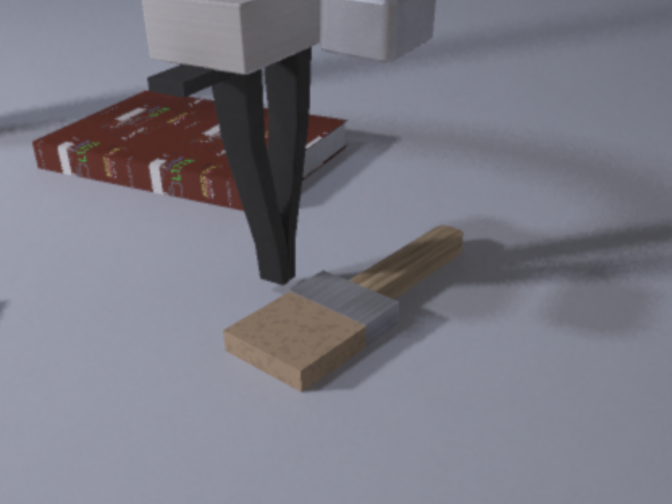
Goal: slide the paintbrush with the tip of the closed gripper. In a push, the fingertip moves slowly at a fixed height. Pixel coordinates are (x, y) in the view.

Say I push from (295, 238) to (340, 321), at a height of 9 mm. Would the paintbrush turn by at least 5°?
Yes
